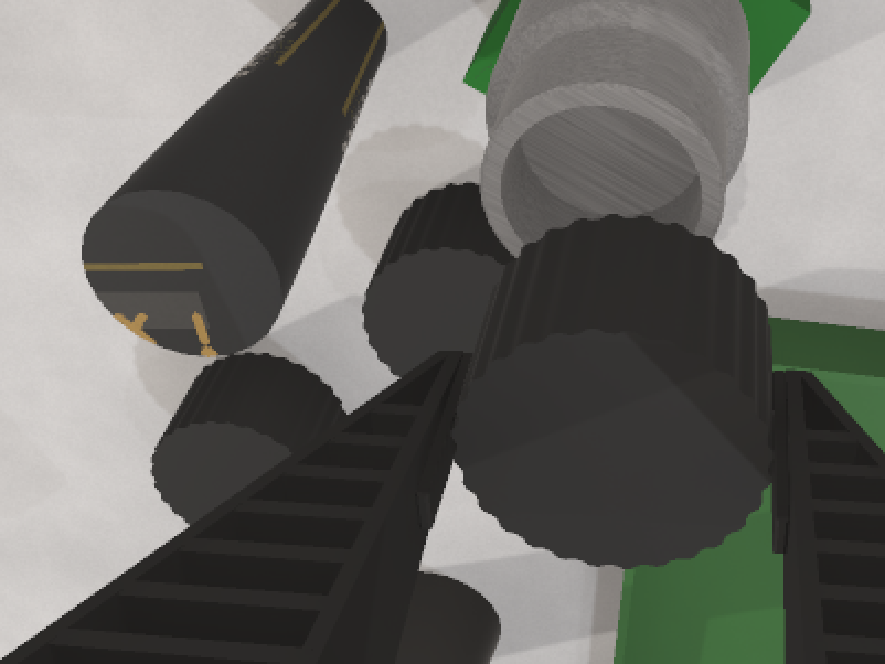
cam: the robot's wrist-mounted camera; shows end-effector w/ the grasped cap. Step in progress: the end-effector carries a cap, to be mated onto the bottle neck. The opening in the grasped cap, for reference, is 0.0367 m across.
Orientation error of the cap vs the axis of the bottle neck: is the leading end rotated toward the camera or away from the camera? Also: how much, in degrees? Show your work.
If it were straight, the cap would be seen about 38° from end-on
It's seen about 38° from end-on
Its back end leans 38 - 38 = 0°
Final answer: 0°

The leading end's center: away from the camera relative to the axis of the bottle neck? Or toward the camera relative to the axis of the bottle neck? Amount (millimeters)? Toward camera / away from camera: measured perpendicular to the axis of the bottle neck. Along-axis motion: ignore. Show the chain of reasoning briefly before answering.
Leading end at [627, 335], bottle neck at [600, 196]
Gap along the axis ≈ 9.5 mm
Pushed straight on, it lands at [633, 295]
Its miss has a component of 92.2 px away from the camera
Scale that way ≈ 5.72 px/mm
Offset = 92.2 / 5.72 = 16.1 mm
Final answer: 16.1 mm away

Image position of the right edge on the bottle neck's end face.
[717, 216]

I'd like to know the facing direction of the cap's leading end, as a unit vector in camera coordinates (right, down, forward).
[0.10, -0.57, 0.82]

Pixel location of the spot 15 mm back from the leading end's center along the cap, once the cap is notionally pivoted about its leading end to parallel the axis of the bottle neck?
[617, 404]
